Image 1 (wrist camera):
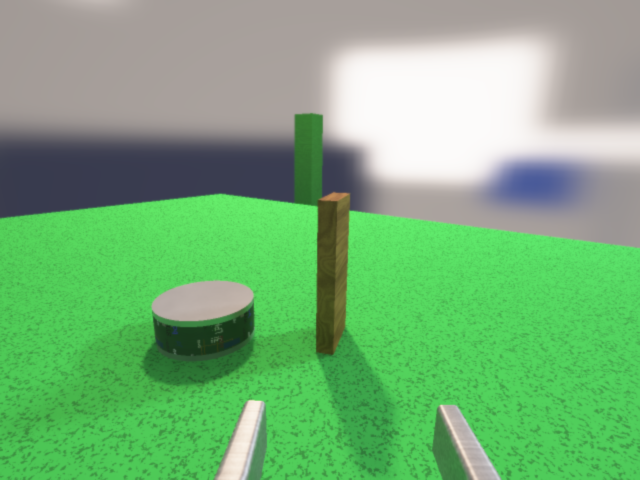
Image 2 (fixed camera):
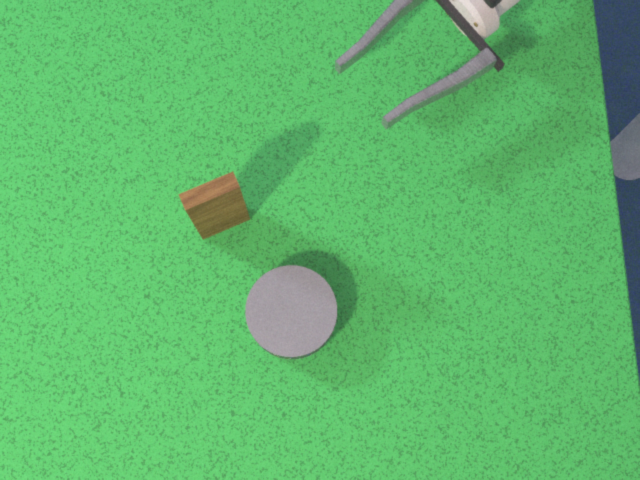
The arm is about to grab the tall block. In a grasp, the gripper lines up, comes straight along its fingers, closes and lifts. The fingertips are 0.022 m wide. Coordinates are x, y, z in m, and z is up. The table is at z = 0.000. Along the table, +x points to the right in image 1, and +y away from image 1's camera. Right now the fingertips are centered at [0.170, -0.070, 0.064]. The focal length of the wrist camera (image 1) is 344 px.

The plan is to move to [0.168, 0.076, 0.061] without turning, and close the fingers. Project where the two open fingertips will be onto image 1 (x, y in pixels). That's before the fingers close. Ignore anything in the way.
[292, 284] and [371, 286]

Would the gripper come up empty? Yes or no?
Yes

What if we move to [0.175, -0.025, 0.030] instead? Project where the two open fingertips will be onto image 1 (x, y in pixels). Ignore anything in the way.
[291, 413] and [410, 416]

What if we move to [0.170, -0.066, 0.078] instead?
[267, 385] and [434, 388]
